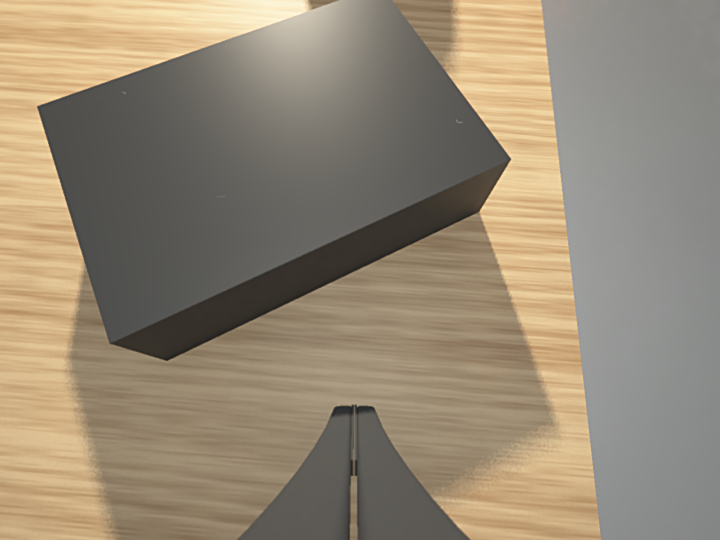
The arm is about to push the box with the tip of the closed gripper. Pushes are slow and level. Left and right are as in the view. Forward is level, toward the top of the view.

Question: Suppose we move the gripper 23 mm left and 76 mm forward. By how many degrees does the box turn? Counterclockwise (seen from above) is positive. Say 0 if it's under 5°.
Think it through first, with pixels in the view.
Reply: The push goes from (354, 411) to (294, 204).
In the view, it goes mostly up.
The center of mass is at (279, 164). Projected to the push's height, it's at (282, 175).
The push's line passes through the center of mass.
Pushing up, through the center of mass, slides it with almost no turn.
Answer: 0
